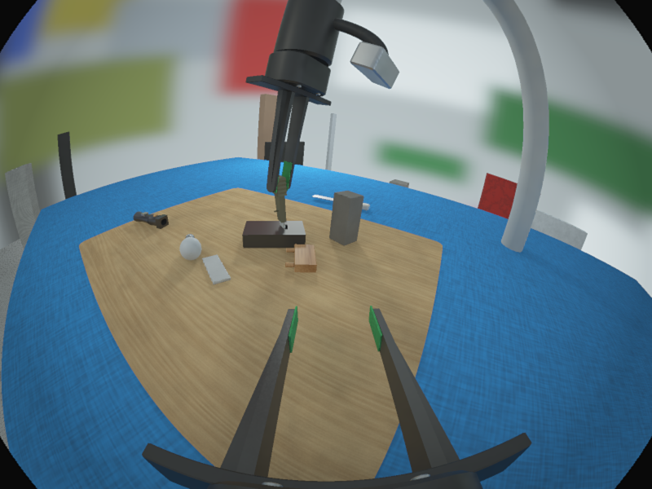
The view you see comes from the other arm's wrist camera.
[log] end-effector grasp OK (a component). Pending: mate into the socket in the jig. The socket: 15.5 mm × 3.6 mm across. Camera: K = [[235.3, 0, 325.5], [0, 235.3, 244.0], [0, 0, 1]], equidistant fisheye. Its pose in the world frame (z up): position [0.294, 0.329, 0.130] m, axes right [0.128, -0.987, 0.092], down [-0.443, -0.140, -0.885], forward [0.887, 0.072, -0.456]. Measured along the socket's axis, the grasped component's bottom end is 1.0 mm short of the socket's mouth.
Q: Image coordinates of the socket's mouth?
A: (286, 226)
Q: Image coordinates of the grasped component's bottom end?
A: (282, 226)
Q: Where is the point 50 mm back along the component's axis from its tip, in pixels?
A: (278, 185)
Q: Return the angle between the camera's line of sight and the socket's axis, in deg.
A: 67 deg
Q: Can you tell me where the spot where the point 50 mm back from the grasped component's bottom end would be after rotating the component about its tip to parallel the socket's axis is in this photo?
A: (283, 185)
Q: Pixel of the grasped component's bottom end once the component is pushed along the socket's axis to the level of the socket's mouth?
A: (282, 226)
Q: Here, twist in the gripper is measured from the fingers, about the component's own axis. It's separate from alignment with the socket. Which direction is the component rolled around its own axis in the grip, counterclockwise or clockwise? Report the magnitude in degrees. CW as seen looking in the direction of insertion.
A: Can't tell exactly from this view: probably between 56 deg clockwise and 16 deg clockwise. A closer look or another angle would help.
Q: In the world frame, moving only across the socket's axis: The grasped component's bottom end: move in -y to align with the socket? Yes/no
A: Yes
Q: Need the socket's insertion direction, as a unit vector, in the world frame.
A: [0.00, 0.00, -1.00]
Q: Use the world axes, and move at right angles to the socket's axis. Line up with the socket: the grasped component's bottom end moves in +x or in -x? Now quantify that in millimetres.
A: Can't tell exactly from this view: probably between 7.0 mm -x and 5.0 mm +x. I'd look again from closer, or from another side.
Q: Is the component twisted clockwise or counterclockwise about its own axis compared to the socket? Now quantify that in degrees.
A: Hard to tell from this view: somewhere between 8 deg counterclockwise and 48 deg counterclockwise. A closer look or another angle would help.
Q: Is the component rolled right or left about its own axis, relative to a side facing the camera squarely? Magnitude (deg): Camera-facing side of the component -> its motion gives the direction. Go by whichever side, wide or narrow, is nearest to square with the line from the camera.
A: Hard to tell from this view: somewhere between 13 deg left and 27 deg right. A closer look or another angle would help.
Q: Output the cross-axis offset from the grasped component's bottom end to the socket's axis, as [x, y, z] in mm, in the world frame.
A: [1.4, -4.2, 0.0]
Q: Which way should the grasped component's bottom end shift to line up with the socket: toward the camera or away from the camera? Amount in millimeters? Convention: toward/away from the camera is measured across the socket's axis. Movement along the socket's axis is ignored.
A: Can't tell exactly from this view: somewhere between 5.0 mm toward and 8.0 mm away. I'd look again from closer, or from another side.
